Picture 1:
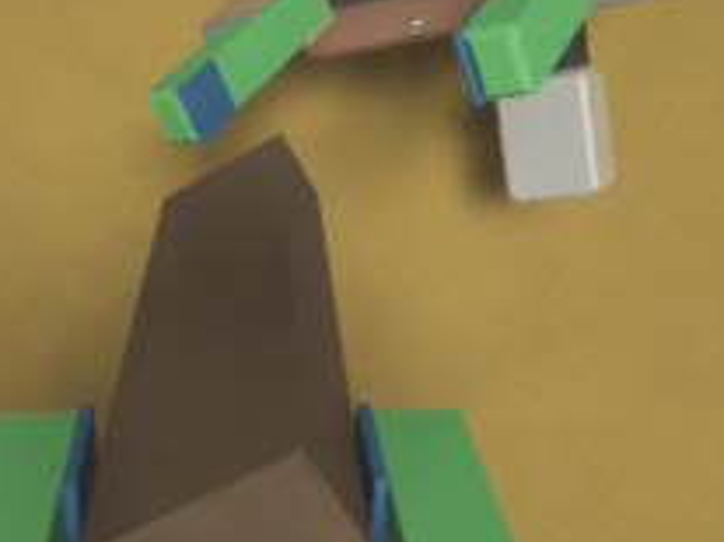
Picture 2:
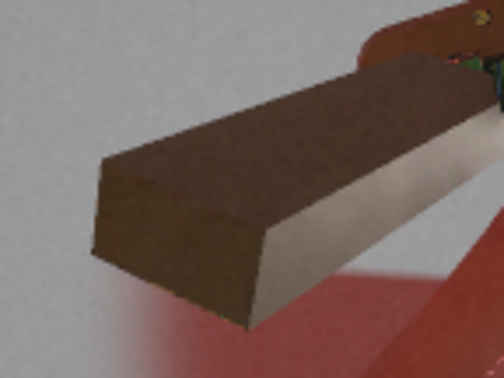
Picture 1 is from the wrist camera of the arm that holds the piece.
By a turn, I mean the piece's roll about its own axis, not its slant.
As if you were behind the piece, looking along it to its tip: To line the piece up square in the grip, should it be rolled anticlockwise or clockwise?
Clockwise

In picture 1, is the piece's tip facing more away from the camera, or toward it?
Away

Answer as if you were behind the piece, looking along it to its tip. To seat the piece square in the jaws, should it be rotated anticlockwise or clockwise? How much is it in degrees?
Clockwise, 31 degrees
